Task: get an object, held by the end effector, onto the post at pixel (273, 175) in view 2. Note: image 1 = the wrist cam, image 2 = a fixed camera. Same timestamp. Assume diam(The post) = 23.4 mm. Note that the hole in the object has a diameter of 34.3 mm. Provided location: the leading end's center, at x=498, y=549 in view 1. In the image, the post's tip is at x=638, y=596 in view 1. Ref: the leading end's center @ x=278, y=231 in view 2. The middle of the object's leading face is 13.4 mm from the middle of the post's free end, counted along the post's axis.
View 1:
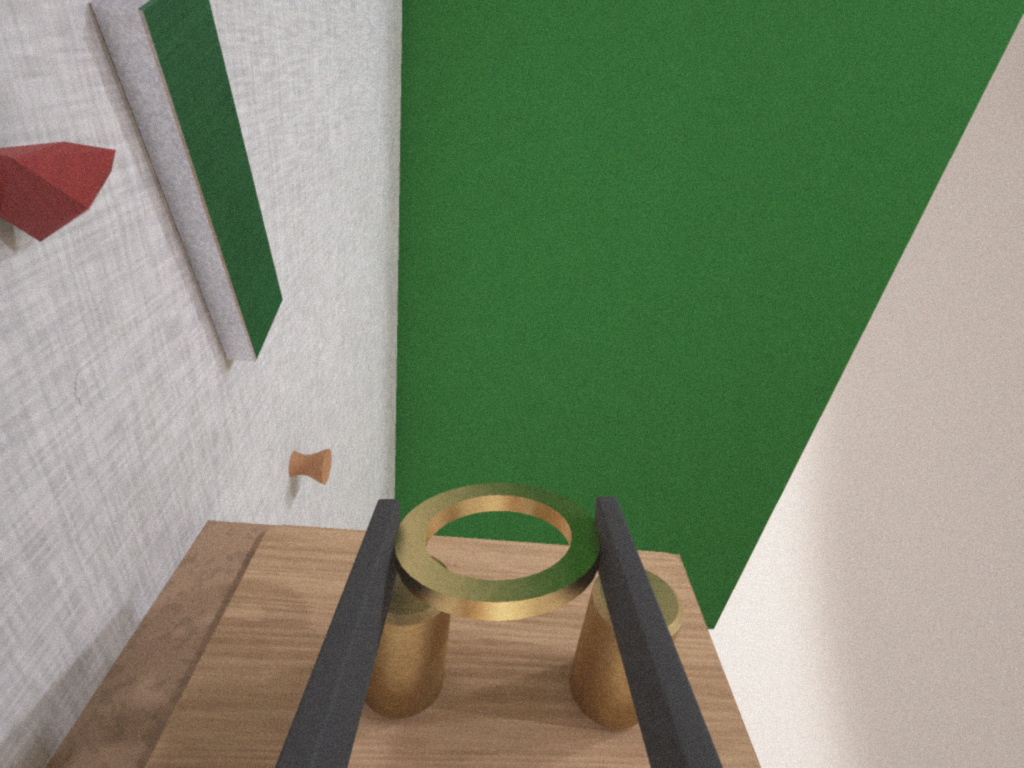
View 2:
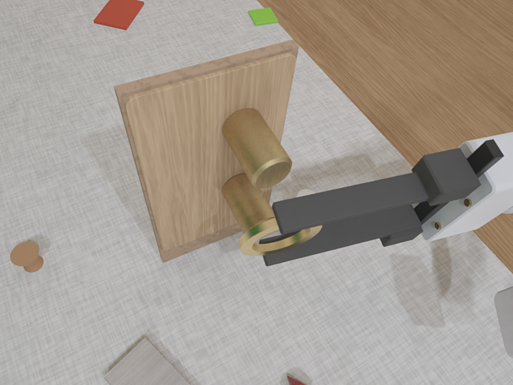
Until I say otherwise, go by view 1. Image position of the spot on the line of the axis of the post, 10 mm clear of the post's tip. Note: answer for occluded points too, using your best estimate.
x=648, y=567
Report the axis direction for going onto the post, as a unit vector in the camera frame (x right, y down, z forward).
[-0.12, 0.88, 0.47]
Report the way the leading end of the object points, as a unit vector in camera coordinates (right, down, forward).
[0.00, 0.95, 0.32]
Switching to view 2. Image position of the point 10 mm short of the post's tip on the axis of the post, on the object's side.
x=283, y=190
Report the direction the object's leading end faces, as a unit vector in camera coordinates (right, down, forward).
[-0.28, -0.87, 0.42]
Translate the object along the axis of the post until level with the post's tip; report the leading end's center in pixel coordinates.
x=267, y=212
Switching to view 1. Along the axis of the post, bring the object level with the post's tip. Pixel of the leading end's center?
x=492, y=589
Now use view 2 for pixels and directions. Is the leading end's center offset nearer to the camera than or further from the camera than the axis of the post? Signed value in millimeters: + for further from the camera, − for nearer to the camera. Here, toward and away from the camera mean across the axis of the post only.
35.1
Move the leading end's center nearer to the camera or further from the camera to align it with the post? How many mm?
nearer, 35.1 mm
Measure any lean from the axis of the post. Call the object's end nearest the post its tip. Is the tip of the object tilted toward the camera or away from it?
toward
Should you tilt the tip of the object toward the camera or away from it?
away
